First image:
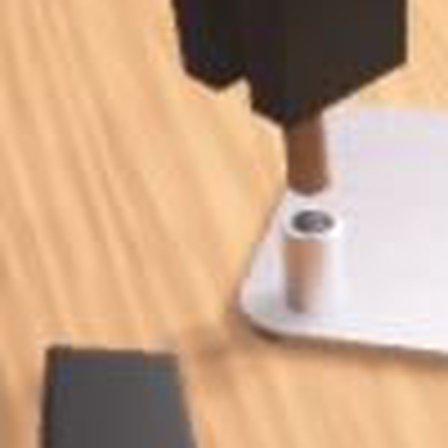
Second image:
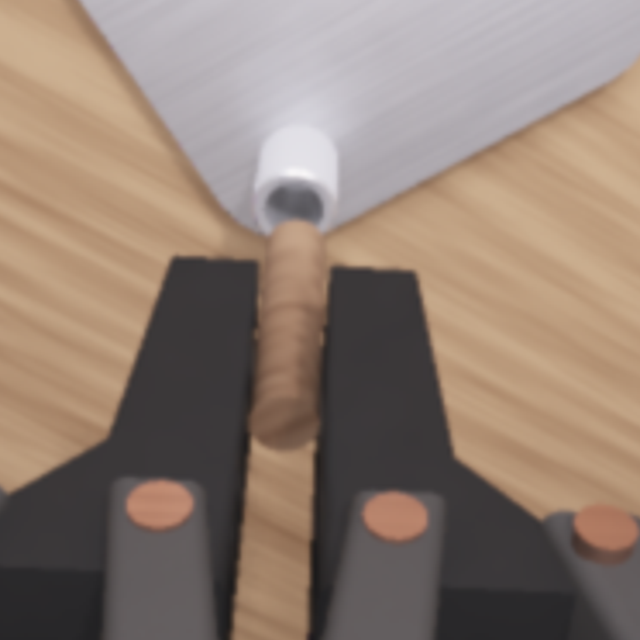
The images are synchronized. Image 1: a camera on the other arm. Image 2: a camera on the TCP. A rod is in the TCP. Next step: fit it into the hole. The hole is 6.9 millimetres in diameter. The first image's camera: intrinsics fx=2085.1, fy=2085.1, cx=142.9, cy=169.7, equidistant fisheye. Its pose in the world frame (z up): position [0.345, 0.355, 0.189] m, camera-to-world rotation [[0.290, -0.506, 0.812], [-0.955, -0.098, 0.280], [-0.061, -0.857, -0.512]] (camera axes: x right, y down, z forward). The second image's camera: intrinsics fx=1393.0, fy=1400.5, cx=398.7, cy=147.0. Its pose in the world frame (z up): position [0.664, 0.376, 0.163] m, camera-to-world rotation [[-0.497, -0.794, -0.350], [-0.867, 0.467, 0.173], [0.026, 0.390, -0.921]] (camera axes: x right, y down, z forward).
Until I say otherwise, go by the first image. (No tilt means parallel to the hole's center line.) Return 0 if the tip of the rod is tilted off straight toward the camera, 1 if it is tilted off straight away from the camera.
1
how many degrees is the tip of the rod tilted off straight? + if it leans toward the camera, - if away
-4°
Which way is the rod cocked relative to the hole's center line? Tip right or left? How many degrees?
right, 4°
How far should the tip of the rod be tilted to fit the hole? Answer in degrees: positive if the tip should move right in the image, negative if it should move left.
-4°
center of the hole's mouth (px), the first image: (311, 222)
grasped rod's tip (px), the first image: (309, 183)
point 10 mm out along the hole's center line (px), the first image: (310, 166)
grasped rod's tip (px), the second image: (296, 245)
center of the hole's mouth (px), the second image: (293, 210)
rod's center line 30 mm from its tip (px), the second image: (284, 420)
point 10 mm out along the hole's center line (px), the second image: (289, 249)
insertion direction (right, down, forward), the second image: [-0.03, -0.39, 0.92]
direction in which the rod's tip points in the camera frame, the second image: [-0.03, -0.47, 0.88]
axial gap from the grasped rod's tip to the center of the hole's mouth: 7.5 mm
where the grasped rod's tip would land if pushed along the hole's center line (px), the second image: (298, 216)
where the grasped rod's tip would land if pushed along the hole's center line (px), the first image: (310, 225)
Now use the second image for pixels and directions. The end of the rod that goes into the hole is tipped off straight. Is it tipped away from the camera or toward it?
toward
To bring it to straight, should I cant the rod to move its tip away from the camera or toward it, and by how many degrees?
Tip away from the camera, 5°
